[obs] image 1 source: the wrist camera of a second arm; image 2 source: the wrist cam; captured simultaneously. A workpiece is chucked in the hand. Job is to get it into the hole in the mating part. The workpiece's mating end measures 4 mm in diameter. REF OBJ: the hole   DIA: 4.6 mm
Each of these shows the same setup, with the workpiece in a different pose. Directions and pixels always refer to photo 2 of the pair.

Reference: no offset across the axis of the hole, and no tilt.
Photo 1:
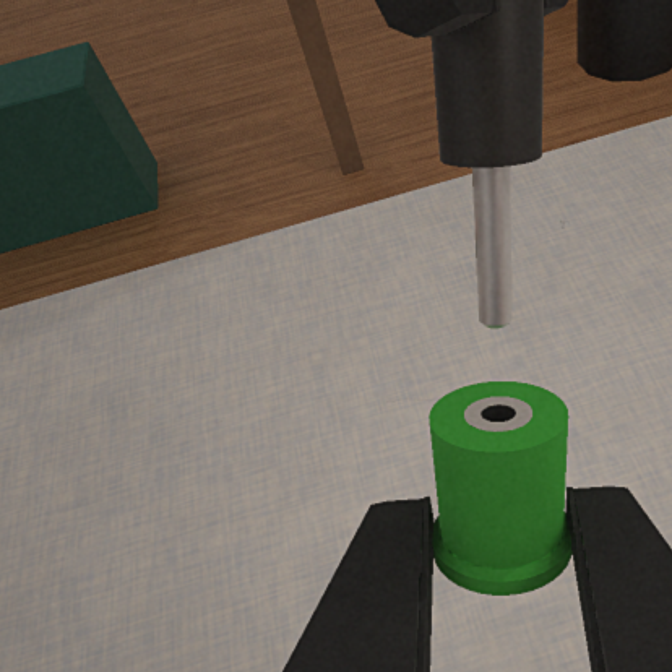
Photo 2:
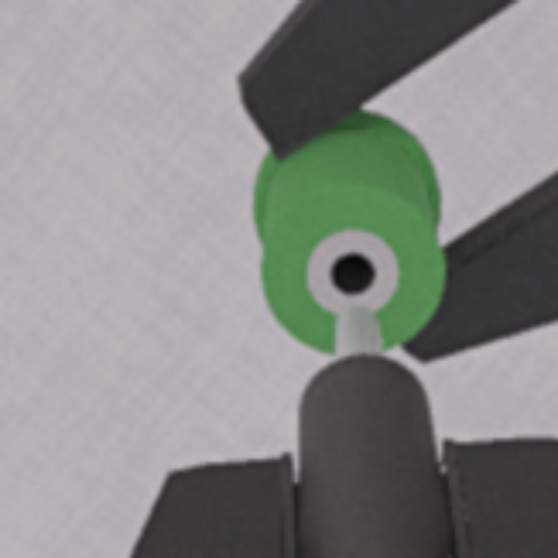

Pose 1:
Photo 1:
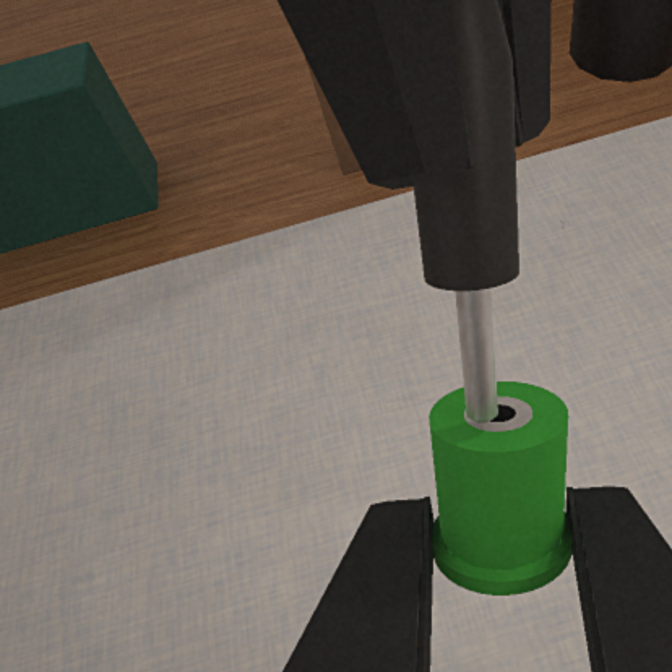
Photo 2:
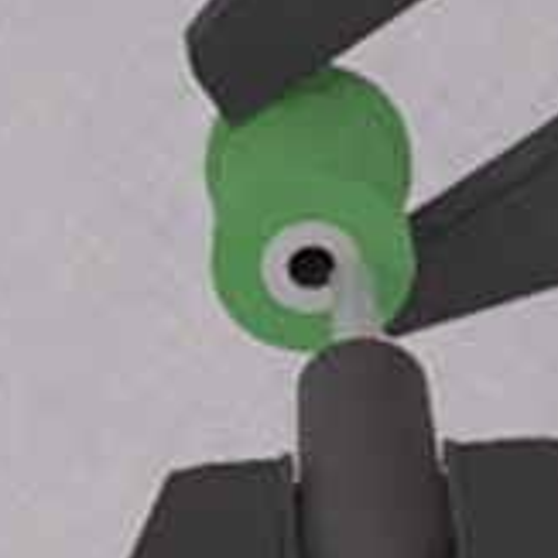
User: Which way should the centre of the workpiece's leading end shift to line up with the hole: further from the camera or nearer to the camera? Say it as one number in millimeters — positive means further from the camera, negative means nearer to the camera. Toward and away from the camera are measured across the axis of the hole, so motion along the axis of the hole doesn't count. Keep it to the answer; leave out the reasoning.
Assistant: -0.5

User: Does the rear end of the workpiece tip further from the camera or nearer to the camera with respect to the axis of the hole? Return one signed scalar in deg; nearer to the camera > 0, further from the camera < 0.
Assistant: -2

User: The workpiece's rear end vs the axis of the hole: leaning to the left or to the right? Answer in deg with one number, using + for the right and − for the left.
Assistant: 0
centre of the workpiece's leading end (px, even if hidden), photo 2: (352, 276)
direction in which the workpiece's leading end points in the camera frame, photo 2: [-0.04, -0.60, 0.80]
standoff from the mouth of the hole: 1.3 mm

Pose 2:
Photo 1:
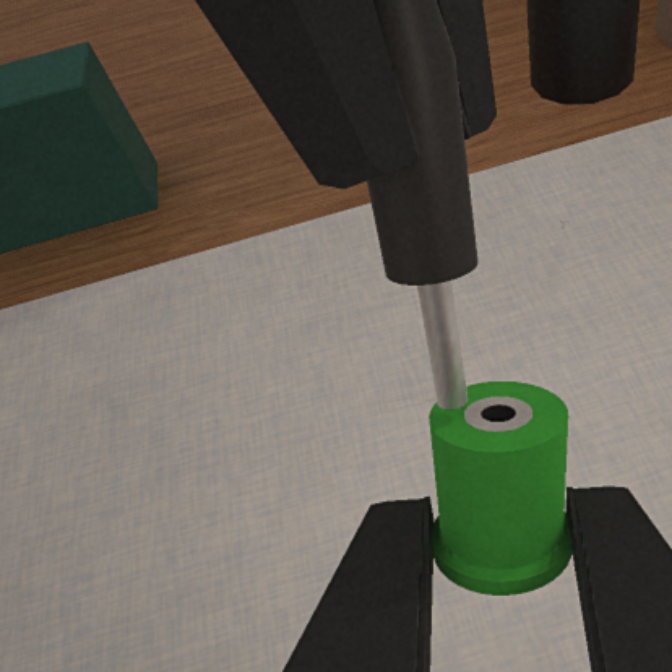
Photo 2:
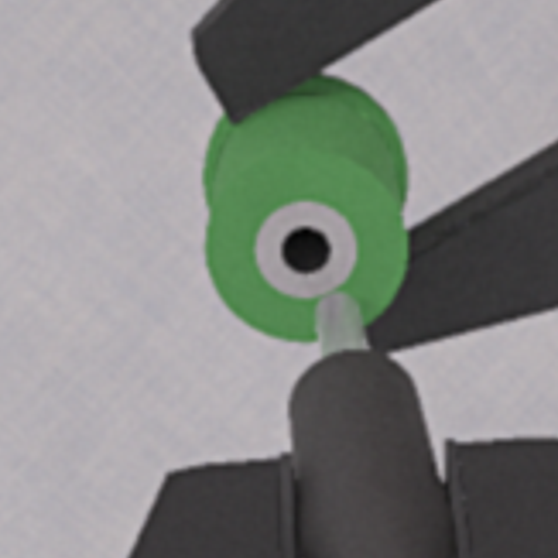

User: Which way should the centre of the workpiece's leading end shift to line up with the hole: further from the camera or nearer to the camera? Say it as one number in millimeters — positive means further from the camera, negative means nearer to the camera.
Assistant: -5.2

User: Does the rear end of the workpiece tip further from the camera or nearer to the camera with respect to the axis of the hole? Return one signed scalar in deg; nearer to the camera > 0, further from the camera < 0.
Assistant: -3

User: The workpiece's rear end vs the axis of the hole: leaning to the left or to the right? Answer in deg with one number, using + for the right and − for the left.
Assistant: 3
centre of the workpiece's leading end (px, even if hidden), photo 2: (336, 310)
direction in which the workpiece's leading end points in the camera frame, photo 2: [-0.08, -0.51, 0.86]
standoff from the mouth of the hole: 1.6 mm
